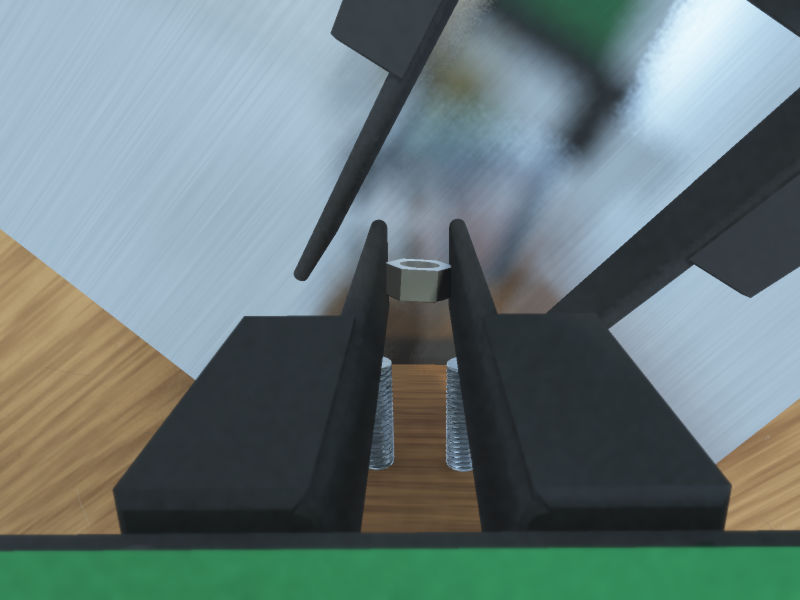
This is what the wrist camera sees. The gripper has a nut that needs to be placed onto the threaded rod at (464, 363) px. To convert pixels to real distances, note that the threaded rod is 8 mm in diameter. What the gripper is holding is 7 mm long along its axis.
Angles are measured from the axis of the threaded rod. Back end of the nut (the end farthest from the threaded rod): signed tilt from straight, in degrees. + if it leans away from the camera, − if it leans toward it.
6°
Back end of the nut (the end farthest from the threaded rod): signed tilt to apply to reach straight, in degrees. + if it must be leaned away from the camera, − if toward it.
-6°
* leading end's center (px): [417, 295]
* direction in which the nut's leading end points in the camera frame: [-0.06, 0.97, 0.22]
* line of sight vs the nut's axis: 77 degrees
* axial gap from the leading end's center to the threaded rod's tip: 16.2 mm
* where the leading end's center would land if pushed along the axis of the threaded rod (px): [418, 364]
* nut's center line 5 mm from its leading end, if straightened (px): [417, 273]
